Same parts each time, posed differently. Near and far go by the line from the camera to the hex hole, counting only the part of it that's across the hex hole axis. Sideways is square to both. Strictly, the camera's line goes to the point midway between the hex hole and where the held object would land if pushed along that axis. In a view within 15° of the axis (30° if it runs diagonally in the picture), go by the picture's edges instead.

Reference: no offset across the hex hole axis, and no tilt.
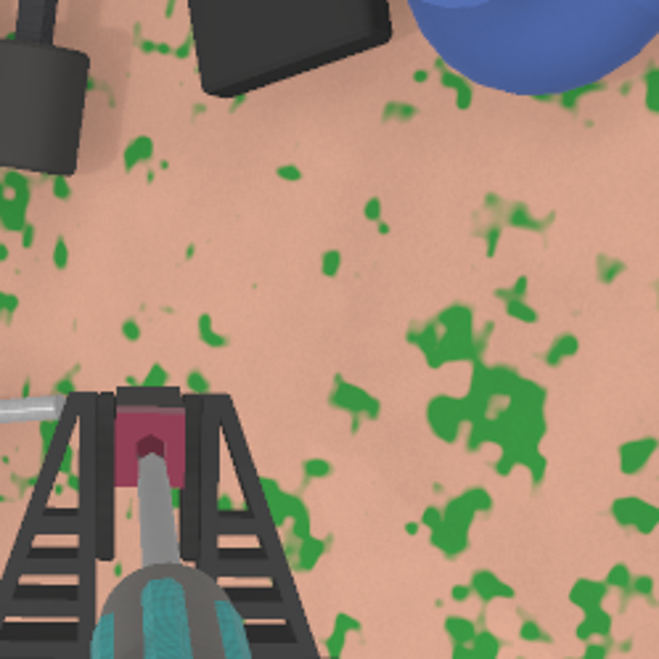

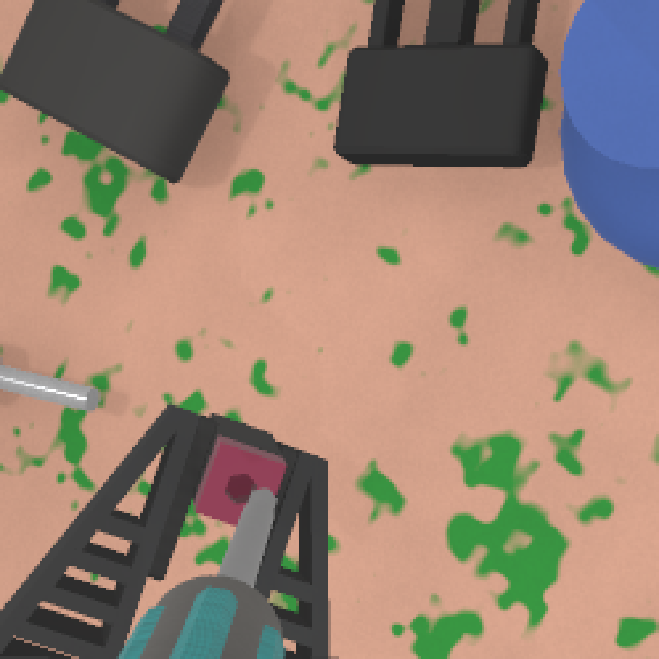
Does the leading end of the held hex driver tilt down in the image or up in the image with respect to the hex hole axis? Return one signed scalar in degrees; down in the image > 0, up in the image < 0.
2.4
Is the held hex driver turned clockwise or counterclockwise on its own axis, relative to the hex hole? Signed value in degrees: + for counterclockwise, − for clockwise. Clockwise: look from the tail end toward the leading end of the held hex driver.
3.0
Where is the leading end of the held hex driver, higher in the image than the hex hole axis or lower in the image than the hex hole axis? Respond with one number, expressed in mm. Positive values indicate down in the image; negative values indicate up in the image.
-0.1
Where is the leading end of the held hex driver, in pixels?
(262, 501)

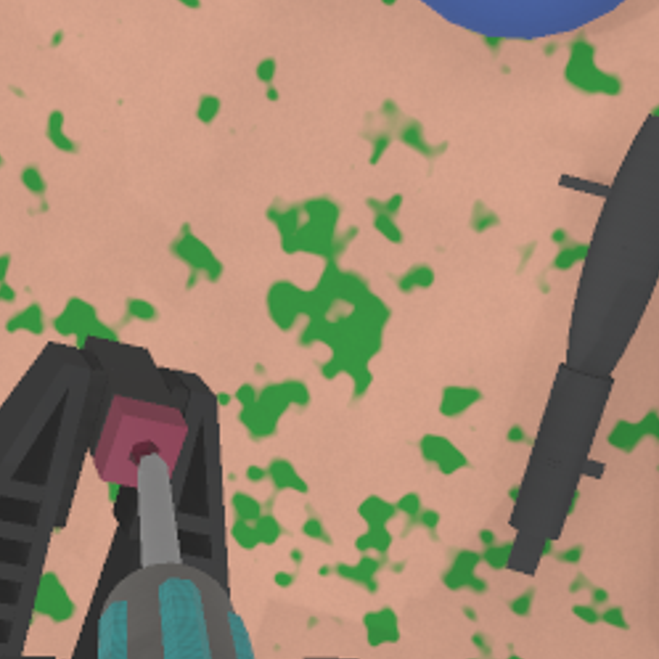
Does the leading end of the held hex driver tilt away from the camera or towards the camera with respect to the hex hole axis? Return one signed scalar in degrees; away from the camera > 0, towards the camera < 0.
20.6
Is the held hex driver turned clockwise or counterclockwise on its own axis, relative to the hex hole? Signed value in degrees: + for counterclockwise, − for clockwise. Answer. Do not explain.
2.4
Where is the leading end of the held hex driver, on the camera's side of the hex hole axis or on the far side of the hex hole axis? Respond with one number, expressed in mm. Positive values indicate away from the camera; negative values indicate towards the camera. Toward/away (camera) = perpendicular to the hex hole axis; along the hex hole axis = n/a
-3.6
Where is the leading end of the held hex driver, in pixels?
(152, 467)

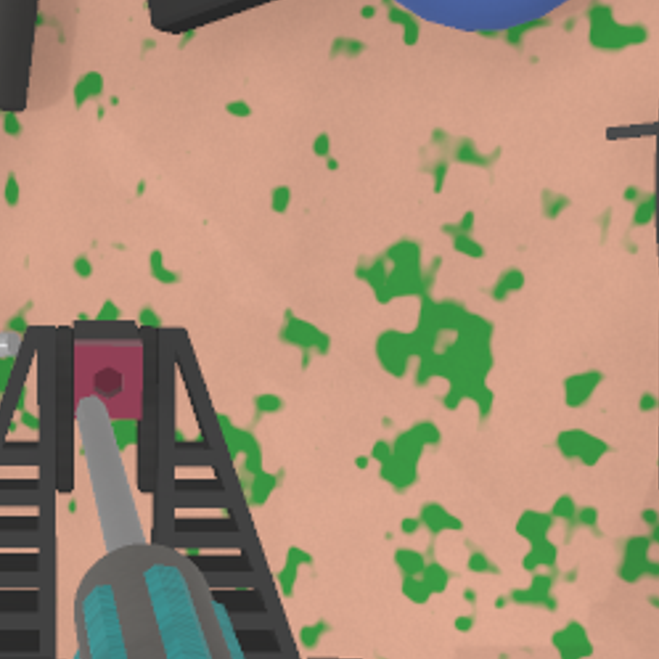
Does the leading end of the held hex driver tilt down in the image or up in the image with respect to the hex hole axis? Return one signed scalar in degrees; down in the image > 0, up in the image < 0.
-2.4
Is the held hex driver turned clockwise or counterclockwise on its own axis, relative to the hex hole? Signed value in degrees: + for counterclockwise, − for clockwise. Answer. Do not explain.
-17.2
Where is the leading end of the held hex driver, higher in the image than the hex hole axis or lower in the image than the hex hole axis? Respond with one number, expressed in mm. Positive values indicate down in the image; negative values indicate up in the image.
-0.2
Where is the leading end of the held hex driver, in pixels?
(90, 409)

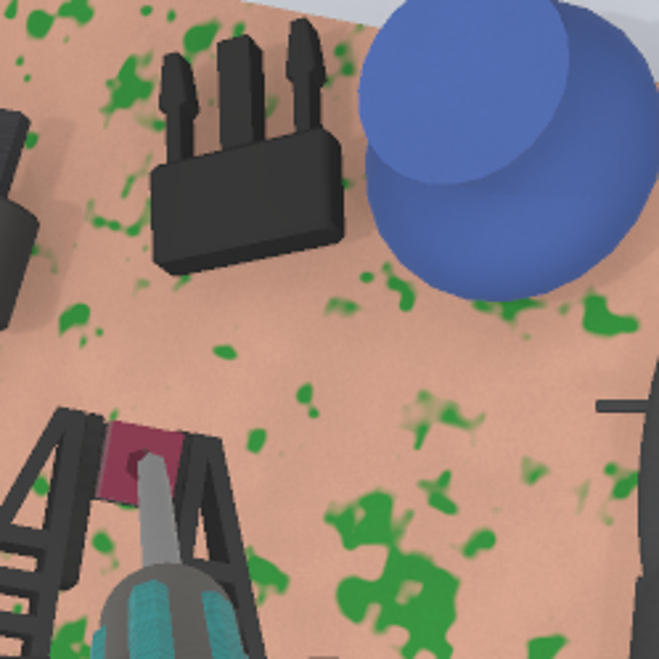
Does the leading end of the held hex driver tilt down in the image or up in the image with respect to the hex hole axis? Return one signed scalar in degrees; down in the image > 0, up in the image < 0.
-11.5
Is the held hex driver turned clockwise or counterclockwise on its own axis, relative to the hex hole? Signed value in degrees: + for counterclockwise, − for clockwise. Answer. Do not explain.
22.9
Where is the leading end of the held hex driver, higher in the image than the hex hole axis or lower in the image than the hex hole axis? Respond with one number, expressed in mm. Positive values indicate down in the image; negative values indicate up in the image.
0.3
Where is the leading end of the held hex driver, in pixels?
(152, 467)

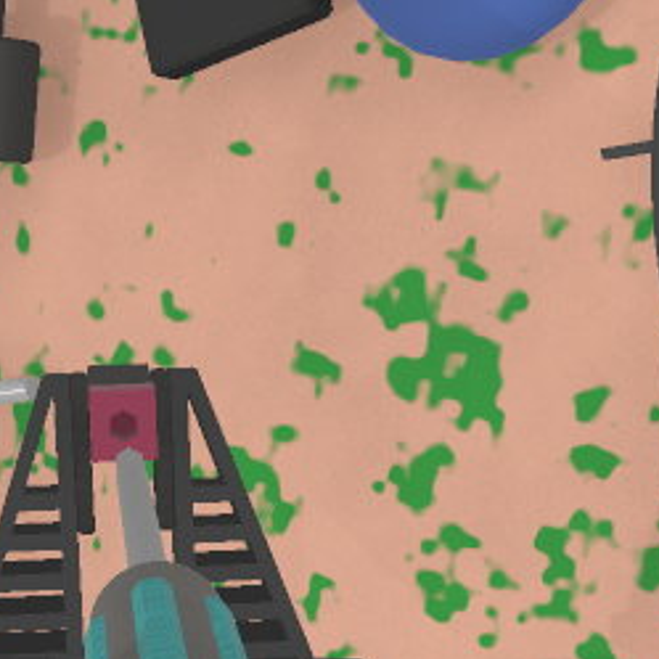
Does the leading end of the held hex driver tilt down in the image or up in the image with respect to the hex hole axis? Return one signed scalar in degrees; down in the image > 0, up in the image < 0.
0.3
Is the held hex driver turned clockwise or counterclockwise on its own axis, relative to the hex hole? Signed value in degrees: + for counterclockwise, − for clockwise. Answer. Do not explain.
0.0
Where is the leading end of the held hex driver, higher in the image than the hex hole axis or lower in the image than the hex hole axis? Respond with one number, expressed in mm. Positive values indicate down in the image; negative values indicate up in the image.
0.2
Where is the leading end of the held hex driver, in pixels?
(129, 462)

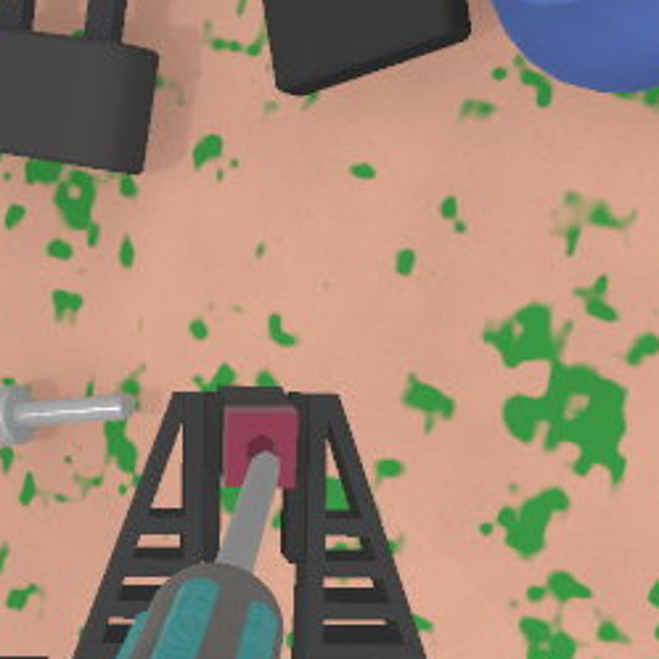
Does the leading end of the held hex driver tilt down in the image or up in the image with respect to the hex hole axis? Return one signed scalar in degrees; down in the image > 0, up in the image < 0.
-0.2
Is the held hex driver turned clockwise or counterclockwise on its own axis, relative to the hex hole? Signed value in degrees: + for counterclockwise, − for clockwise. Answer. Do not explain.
0.0
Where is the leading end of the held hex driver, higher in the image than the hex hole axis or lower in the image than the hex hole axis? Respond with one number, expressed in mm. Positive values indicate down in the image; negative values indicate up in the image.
0.0
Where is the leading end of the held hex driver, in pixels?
(265, 465)

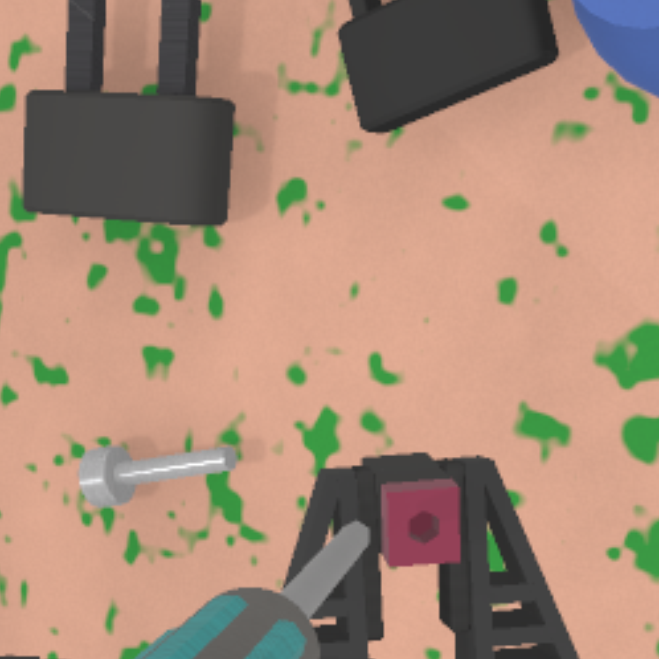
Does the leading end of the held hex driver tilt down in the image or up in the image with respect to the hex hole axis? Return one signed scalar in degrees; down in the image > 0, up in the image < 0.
4.6
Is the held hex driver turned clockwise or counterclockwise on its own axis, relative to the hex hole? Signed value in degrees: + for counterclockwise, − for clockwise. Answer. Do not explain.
-5.4
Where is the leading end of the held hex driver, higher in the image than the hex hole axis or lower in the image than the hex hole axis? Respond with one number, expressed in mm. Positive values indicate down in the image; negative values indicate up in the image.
0.0
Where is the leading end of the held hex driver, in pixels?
(356, 535)
